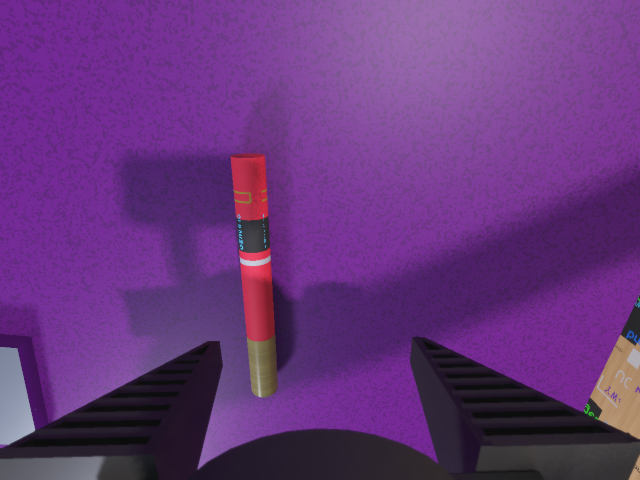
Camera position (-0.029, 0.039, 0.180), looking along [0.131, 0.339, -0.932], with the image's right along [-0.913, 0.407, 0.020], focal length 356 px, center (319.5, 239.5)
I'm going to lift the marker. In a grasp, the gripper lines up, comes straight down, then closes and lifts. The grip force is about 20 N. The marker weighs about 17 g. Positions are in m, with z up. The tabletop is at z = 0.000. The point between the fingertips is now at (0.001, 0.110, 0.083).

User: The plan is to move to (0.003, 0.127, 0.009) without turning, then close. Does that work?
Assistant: No.

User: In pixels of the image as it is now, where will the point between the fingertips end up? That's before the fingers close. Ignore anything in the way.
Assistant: (324, 286)

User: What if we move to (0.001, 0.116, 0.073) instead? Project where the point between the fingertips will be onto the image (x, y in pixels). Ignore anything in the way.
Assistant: (323, 346)
